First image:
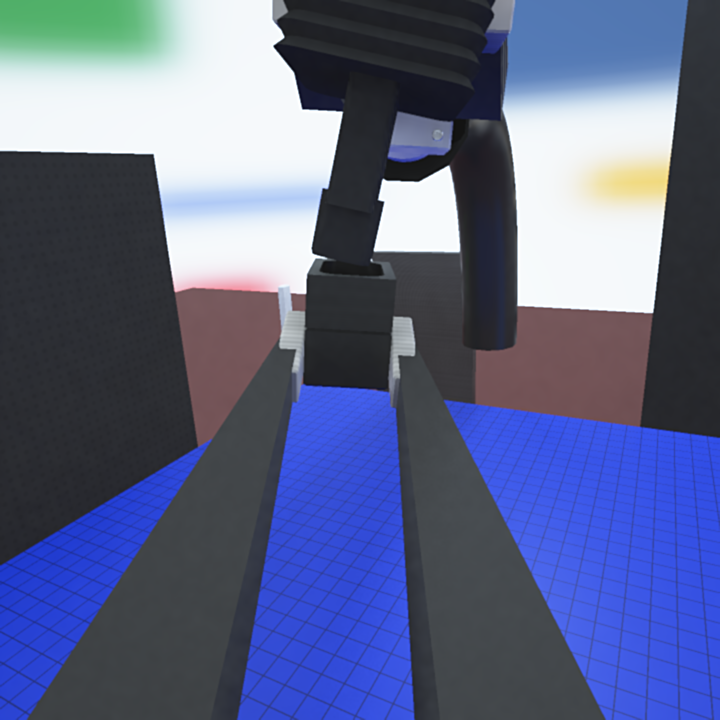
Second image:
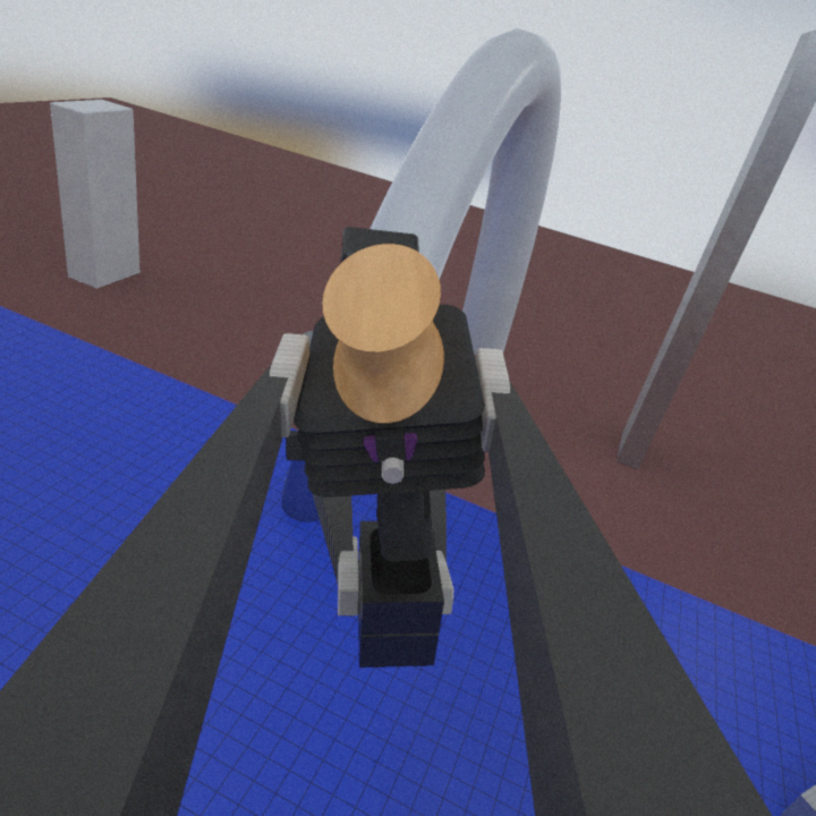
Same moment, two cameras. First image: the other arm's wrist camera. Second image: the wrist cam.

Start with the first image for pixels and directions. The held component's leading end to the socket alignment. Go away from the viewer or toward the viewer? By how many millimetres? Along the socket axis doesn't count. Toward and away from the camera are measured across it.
away, 7.2 mm
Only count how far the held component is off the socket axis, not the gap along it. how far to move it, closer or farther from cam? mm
farther, 7.2 mm
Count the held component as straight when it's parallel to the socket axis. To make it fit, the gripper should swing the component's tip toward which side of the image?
Right
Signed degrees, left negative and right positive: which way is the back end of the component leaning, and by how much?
+9°
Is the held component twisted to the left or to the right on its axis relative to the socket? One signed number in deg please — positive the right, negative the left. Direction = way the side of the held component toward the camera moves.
-4
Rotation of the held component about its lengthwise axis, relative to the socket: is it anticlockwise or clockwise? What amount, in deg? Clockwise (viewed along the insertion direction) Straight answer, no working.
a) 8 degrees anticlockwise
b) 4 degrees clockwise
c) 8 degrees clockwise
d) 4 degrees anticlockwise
b
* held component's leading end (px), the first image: [343, 256]
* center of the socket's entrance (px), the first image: [352, 267]
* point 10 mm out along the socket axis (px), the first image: [354, 230]
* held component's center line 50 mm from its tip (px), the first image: [386, 46]
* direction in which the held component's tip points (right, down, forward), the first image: [-0.21, 0.94, 0.28]
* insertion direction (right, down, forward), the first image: [-0.06, 0.95, 0.30]
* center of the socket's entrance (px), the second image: [399, 558]
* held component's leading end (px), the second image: [407, 531]
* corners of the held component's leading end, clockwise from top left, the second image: [384, 506], [429, 503], [433, 559], [383, 562]
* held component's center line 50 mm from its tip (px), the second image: [392, 392]
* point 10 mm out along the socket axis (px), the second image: [402, 533]
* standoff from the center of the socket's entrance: 3.9 mm
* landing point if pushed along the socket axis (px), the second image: [406, 540]
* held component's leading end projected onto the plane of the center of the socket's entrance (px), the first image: [342, 271]
